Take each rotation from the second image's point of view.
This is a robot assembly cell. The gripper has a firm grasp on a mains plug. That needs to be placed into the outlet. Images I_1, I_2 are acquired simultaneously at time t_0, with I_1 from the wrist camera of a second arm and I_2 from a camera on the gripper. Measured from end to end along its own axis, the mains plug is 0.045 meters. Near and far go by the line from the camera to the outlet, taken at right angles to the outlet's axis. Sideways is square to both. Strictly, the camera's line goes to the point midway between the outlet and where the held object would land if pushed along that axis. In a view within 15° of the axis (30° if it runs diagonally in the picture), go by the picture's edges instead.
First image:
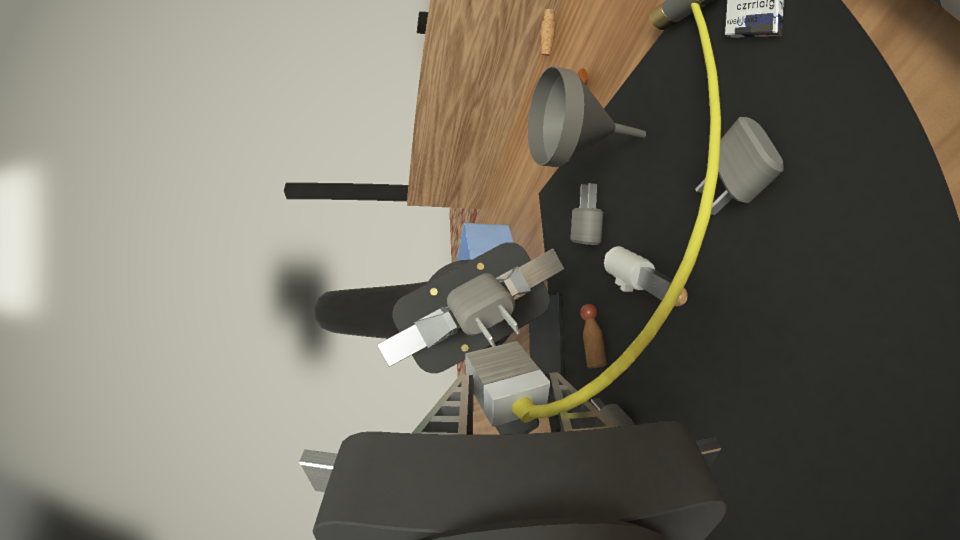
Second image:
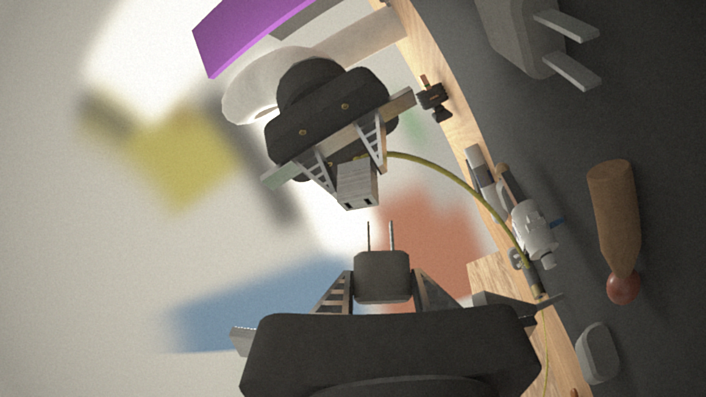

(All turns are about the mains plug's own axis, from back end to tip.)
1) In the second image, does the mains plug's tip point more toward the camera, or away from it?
Away
